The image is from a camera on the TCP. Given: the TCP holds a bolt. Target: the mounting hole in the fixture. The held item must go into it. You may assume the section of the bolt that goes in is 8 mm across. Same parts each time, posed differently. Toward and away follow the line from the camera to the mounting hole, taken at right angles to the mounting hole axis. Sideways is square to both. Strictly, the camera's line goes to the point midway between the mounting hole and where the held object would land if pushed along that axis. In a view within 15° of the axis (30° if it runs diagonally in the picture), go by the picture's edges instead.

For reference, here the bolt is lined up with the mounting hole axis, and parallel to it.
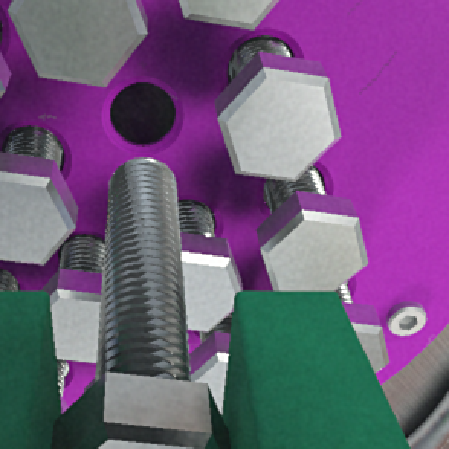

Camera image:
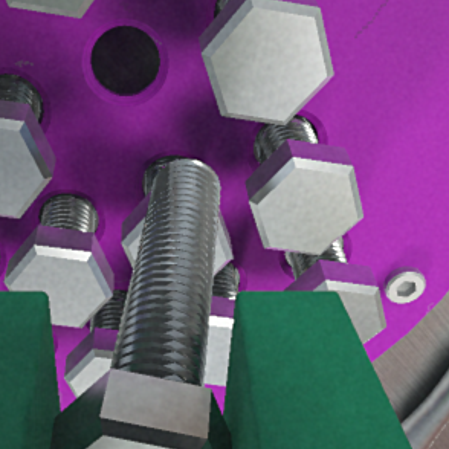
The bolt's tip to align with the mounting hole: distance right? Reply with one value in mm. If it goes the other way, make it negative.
-7
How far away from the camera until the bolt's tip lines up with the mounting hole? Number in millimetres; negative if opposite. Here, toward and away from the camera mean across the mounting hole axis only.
-8
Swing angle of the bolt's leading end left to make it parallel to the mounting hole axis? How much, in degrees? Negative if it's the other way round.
7
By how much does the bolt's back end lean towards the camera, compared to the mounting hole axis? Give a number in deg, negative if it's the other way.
0
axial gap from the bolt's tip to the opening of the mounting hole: 19 mm

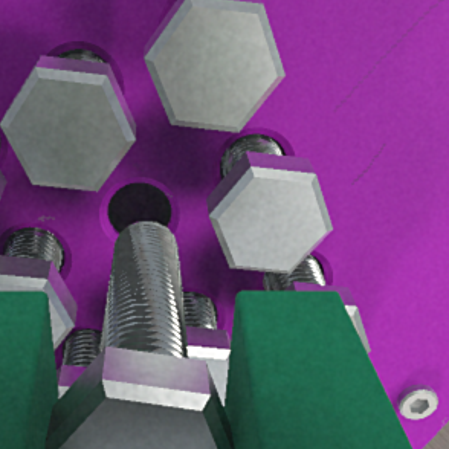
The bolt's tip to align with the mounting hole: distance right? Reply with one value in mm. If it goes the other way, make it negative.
-1
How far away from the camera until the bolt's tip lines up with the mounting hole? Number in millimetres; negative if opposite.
1
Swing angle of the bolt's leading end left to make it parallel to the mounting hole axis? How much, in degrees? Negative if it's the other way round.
0
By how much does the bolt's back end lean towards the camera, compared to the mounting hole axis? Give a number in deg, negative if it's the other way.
7
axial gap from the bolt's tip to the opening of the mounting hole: 13 mm

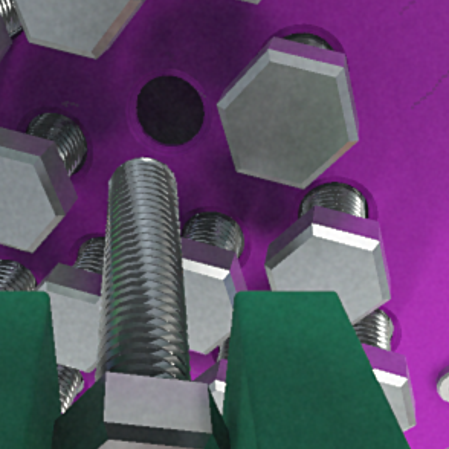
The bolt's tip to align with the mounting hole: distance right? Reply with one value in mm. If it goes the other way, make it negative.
0
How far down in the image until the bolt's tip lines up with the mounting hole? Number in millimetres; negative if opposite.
-4
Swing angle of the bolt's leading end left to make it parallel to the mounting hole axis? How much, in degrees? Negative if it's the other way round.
-14
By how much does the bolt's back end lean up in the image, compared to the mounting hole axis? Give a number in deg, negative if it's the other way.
-5
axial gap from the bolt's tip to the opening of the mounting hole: 13 mm

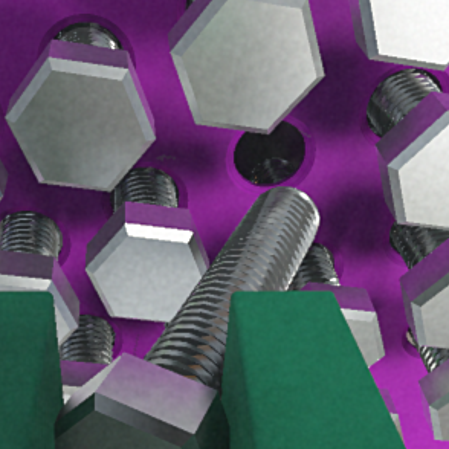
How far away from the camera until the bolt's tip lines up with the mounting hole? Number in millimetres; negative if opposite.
-2
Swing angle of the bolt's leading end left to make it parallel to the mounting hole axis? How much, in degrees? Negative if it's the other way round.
21
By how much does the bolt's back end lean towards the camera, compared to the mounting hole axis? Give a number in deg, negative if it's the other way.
14
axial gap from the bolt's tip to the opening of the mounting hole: 11 mm

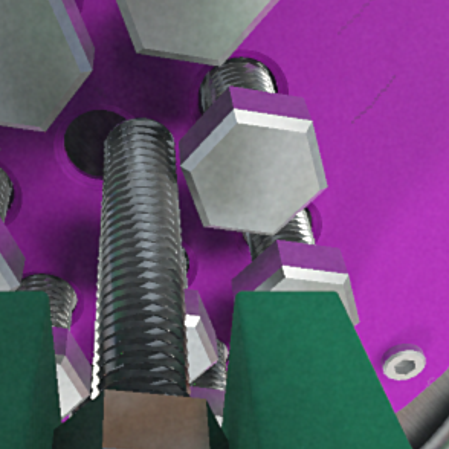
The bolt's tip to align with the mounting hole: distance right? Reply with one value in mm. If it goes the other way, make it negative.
-4
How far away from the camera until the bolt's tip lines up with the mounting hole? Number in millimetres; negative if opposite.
3
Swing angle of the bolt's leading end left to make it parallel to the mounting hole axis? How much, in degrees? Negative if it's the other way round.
-1
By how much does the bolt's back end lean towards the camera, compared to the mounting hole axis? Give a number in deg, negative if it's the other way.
-6
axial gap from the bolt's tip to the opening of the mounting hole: 4 mm

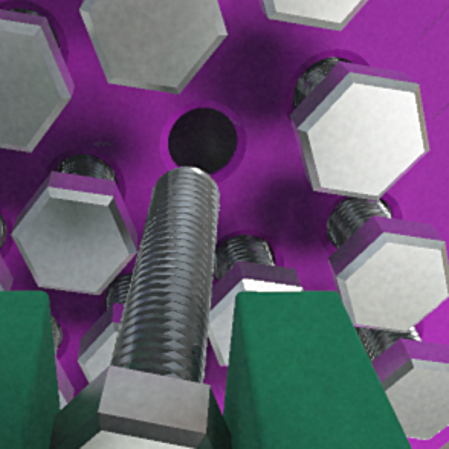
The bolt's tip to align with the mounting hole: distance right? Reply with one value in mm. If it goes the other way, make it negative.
3
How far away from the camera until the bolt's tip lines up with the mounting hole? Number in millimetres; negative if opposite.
-2
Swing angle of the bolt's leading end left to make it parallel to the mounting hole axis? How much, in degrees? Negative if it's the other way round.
8
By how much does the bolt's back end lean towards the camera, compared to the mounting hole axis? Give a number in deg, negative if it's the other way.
-4
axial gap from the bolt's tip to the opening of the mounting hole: 12 mm

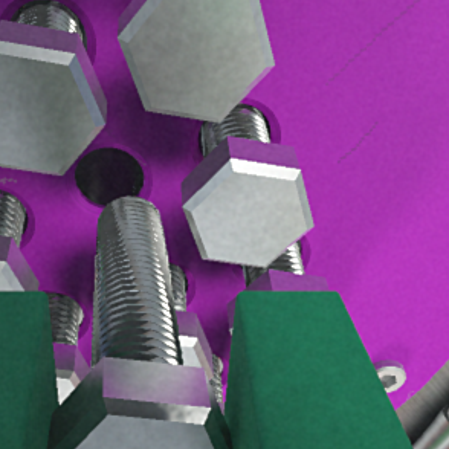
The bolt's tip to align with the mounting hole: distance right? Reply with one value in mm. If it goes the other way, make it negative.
-3
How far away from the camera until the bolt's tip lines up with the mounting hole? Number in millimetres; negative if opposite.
-1
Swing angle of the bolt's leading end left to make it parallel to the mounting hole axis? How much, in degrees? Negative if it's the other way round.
-1
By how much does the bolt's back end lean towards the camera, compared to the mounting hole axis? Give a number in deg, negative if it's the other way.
11
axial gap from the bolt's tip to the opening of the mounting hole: 9 mm
